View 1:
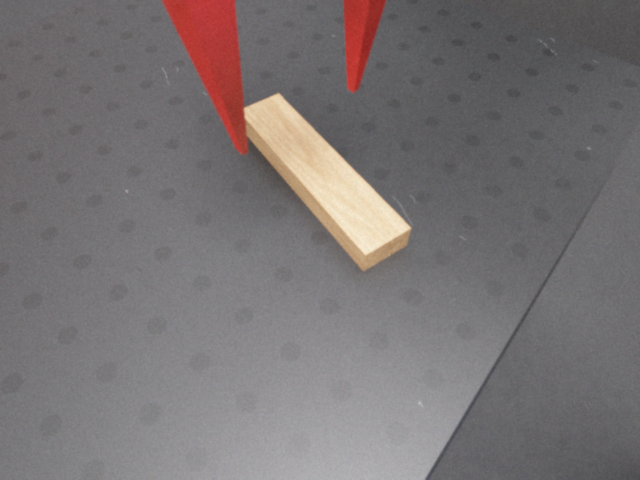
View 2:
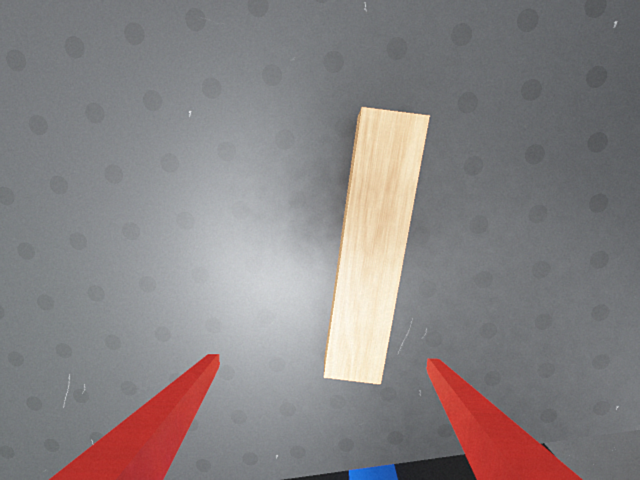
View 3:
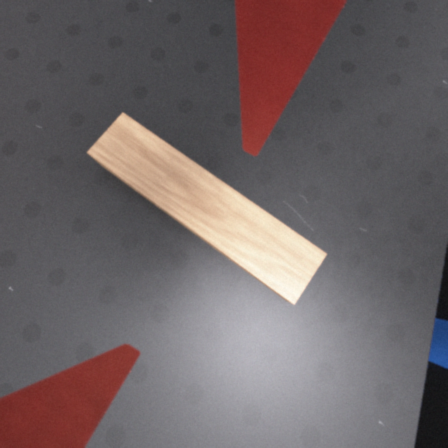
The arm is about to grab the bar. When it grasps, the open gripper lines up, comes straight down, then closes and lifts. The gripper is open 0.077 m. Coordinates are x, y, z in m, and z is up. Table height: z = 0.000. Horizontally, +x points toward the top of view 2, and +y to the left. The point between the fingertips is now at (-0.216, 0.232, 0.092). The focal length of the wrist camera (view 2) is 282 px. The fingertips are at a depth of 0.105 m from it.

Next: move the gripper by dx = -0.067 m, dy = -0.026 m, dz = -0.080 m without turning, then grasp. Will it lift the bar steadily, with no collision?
No
